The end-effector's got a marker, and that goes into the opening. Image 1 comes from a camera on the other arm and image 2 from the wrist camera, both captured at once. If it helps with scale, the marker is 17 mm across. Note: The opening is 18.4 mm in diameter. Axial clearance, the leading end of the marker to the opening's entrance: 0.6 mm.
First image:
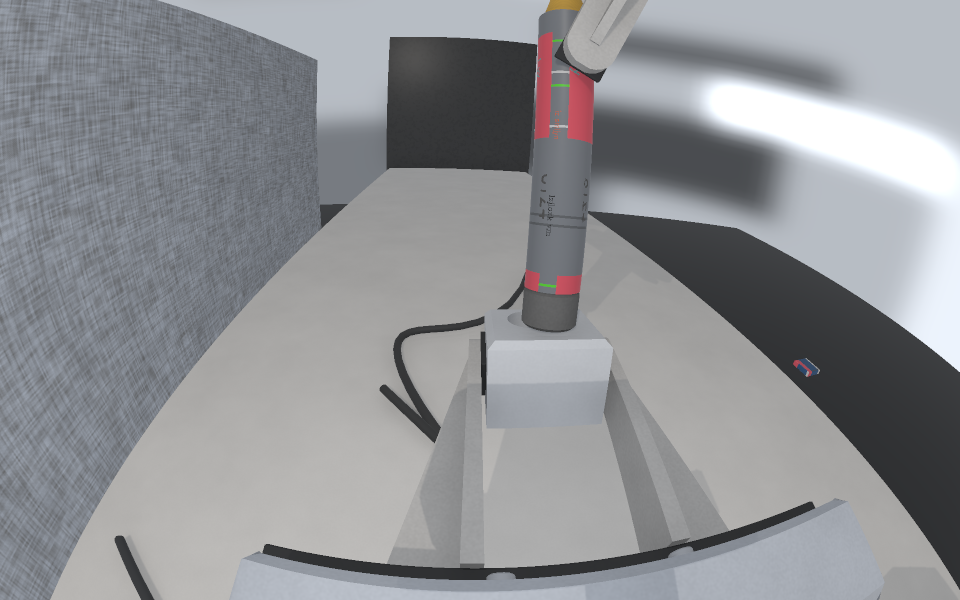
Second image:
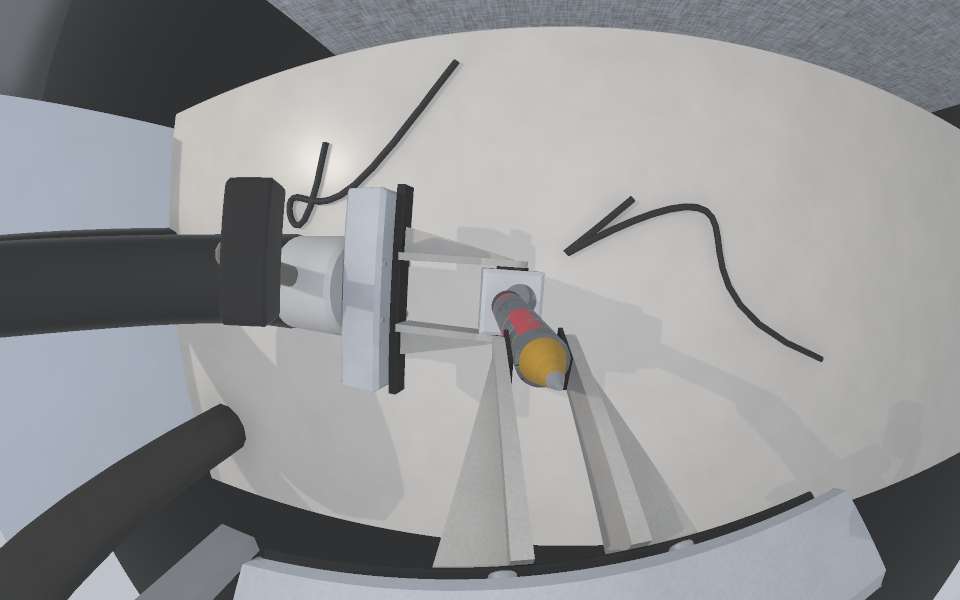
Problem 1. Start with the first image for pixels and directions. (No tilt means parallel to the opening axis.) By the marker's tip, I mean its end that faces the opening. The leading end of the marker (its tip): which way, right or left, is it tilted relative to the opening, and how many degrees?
Left, 2.9°
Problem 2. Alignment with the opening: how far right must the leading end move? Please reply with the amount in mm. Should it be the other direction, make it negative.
-4.2
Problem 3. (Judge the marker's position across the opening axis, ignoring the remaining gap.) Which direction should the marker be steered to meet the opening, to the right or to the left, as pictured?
It should be steered to the left.
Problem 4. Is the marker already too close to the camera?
Yes
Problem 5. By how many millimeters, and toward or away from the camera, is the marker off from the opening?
6.1 mm toward the camera.
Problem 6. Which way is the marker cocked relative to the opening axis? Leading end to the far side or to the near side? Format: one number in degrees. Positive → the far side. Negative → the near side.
-1.4
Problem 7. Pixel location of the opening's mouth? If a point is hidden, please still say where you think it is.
[535, 319]
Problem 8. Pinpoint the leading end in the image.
[548, 324]
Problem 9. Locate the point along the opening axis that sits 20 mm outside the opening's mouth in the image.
[537, 258]
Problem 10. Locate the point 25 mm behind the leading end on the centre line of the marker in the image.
[556, 243]
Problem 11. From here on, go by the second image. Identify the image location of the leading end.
[507, 305]
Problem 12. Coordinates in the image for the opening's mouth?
[519, 300]
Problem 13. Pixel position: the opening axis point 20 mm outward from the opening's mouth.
[525, 305]
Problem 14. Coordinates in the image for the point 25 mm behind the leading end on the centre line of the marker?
[513, 315]
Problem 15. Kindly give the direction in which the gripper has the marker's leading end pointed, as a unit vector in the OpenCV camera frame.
[-0.03, -0.15, 0.99]
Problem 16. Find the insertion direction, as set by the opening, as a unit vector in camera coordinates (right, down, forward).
[-0.02, -0.10, 0.99]
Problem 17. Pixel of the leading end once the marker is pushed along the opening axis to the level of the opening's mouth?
[507, 305]
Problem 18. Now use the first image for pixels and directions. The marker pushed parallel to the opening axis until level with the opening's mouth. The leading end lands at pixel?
[548, 326]
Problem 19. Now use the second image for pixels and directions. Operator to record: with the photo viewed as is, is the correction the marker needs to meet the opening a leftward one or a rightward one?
Rightward
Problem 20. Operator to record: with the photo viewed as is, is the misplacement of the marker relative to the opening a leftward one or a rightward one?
Leftward
